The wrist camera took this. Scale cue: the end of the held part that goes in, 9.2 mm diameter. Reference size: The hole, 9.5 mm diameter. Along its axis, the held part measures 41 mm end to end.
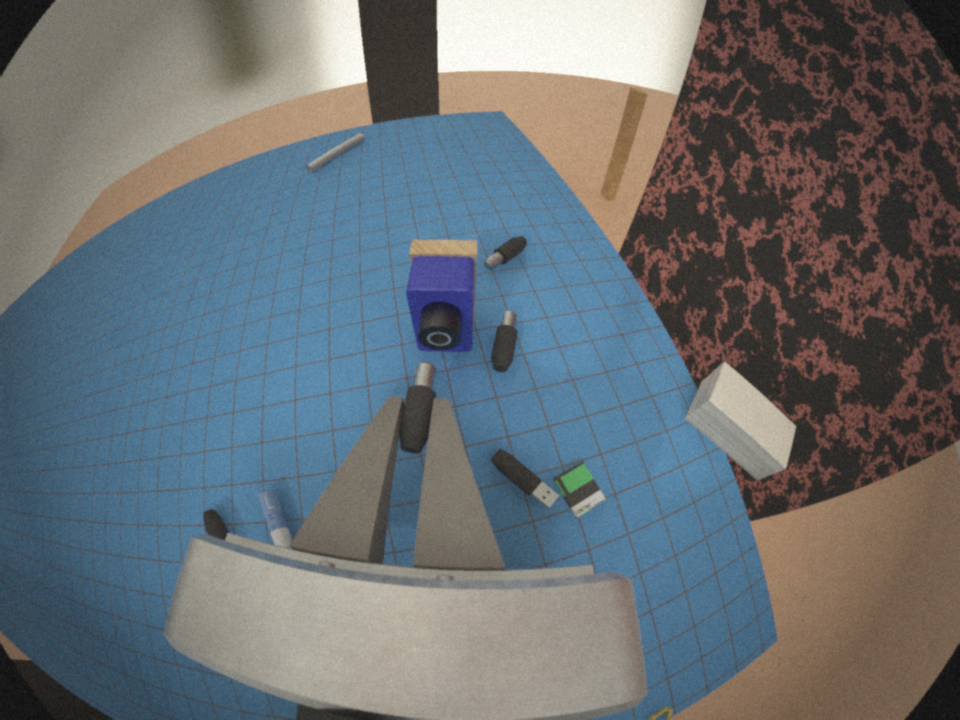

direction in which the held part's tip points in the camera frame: [0.10, -0.85, 0.51]
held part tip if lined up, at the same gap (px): (436, 366)
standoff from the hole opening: 15.5 mm
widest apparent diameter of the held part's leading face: 14 px
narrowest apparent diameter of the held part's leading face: 6 px
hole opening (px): (439, 339)

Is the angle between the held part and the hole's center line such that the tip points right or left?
right

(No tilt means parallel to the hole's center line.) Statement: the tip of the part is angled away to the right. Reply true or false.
true
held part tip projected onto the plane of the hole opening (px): (429, 337)

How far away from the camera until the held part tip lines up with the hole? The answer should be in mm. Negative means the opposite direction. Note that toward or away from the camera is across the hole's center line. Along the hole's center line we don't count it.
0.4
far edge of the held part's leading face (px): (427, 368)
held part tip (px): (427, 365)
